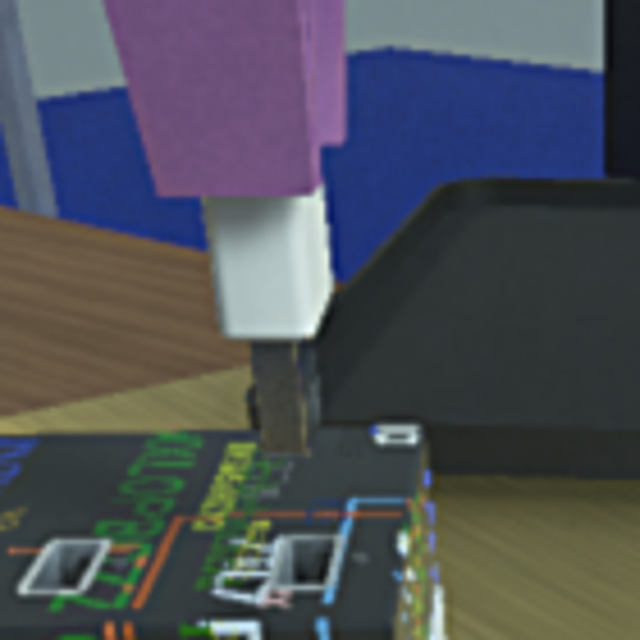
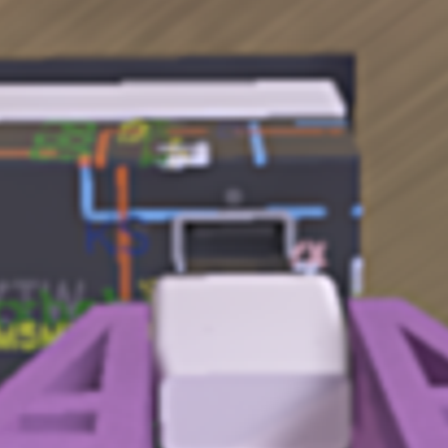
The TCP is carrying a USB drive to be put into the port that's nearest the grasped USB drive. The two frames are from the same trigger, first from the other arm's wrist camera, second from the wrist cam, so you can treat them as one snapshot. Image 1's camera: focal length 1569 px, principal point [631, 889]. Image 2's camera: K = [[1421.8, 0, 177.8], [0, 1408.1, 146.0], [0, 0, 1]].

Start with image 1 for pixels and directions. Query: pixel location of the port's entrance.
[307, 561]
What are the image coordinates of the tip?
[292, 436]
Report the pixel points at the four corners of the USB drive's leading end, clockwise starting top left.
[278, 417], [321, 417], [308, 457], [262, 457]
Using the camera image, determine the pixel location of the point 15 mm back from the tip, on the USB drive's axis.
[275, 282]
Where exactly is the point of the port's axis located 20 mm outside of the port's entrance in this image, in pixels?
[283, 371]
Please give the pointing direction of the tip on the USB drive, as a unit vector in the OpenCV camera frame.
[-0.01, 0.82, 0.57]
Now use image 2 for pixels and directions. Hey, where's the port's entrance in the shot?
[233, 239]
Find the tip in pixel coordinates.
[237, 276]
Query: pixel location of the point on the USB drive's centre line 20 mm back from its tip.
[246, 343]
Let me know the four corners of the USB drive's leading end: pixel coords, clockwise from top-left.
[183, 257], [292, 256], [292, 294], [183, 296]
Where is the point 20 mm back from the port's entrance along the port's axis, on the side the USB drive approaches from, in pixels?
[241, 297]
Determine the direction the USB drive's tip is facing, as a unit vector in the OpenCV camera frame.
[0.00, -0.24, 0.97]
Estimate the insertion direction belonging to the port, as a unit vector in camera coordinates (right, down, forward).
[0.00, -0.25, 0.97]
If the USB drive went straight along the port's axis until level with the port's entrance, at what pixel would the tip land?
[233, 238]
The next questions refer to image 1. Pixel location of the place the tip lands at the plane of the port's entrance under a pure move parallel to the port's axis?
[308, 561]
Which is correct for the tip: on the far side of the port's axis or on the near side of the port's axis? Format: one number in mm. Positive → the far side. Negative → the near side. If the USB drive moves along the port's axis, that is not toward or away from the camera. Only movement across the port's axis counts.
0.1
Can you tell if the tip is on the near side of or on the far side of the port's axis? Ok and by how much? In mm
0.1 mm to the far side
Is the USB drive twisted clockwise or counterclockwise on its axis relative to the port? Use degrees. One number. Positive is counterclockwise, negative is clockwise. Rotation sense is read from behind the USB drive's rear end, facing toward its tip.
0
